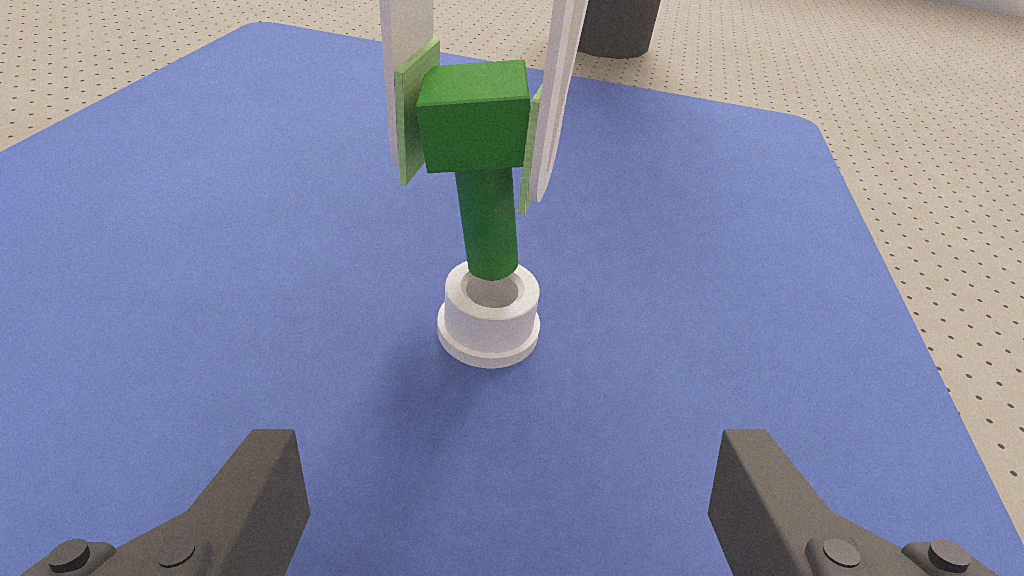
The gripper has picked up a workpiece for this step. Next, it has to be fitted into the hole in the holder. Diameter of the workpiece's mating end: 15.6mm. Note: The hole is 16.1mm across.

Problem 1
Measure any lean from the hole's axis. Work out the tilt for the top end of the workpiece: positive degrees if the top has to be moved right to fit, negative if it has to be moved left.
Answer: +10°
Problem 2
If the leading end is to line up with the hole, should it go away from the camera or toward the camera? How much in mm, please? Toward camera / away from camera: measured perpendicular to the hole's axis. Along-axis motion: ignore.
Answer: toward, 6 mm
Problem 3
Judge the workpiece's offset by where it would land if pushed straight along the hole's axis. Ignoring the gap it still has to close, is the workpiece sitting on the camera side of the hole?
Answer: No
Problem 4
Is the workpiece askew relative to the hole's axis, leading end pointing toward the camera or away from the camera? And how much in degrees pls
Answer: toward, 1°
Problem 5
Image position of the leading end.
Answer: (493, 268)
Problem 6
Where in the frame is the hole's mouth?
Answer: (492, 285)
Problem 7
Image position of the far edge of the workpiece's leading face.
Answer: (494, 257)
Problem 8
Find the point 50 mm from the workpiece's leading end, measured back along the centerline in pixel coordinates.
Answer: (477, 112)
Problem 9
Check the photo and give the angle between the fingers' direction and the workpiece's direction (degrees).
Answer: 10°
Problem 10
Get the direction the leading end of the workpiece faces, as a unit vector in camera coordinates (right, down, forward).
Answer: [0.07, 0.77, 0.64]
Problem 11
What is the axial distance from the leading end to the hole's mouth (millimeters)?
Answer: 1 mm
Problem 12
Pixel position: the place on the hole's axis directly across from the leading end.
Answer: (493, 282)
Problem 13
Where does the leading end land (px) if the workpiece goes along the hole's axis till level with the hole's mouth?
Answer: (493, 272)
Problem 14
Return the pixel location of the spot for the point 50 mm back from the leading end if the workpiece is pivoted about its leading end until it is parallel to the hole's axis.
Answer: (510, 115)
